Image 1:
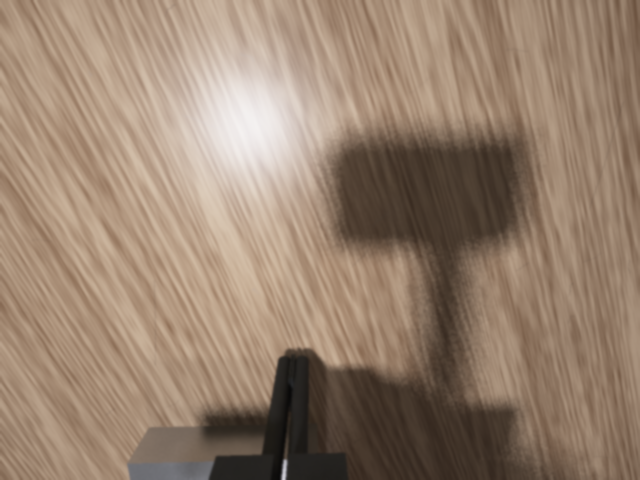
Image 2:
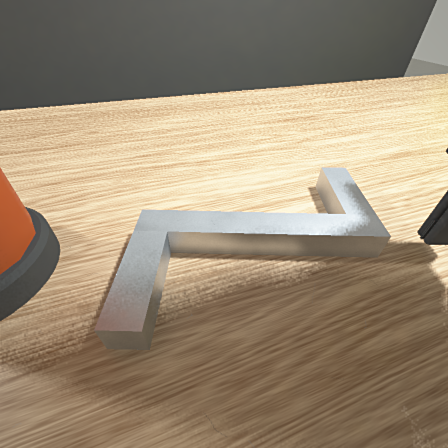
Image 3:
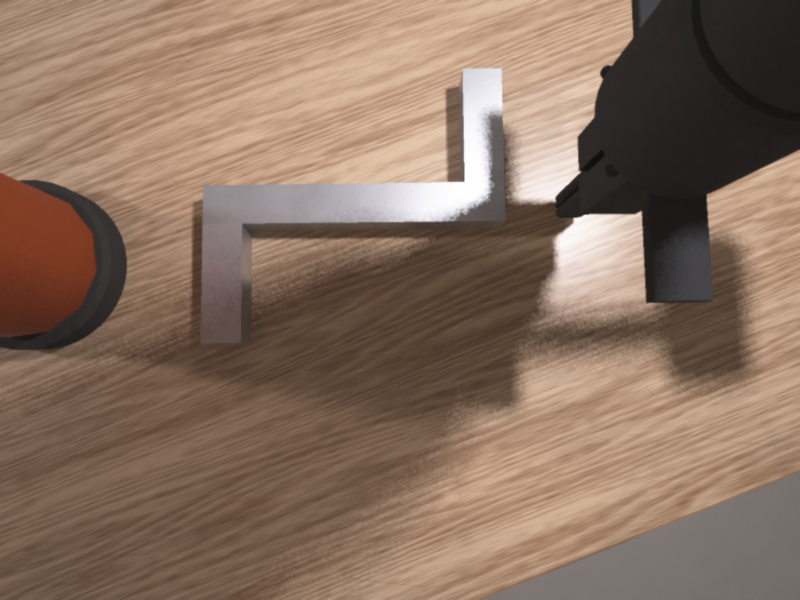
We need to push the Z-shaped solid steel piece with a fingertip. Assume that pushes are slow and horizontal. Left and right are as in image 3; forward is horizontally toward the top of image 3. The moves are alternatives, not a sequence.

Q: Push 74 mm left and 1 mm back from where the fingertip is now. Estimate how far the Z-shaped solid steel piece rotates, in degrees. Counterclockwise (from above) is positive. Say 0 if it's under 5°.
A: 0

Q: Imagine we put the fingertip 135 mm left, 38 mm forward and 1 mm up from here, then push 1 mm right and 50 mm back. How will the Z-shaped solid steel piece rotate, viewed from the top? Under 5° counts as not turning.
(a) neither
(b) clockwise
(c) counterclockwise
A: c

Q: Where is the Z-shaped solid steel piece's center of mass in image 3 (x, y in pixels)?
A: [355, 207]

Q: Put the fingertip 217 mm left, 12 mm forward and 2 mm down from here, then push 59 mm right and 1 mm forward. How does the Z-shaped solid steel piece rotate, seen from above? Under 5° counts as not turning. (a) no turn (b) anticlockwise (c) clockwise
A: a

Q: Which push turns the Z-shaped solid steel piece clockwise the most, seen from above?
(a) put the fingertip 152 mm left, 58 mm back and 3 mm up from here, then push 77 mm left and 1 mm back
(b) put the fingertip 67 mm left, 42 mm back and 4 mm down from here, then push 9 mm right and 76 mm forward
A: (a)

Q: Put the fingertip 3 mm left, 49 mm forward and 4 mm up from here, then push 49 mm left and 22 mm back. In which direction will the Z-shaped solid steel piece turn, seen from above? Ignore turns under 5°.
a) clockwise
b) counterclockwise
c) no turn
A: c

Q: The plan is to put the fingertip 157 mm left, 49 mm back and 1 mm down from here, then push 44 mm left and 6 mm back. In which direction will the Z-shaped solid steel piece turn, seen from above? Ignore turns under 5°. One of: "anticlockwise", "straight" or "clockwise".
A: clockwise

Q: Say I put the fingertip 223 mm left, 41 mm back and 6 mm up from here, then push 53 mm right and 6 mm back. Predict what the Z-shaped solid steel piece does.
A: It slides, and turns counterclockwise by about 10° (seen from above).

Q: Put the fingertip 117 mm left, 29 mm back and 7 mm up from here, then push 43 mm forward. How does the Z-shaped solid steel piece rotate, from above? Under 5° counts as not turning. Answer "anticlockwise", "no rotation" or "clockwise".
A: no rotation

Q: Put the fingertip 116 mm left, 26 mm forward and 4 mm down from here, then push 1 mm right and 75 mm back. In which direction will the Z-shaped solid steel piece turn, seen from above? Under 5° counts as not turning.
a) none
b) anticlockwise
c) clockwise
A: a
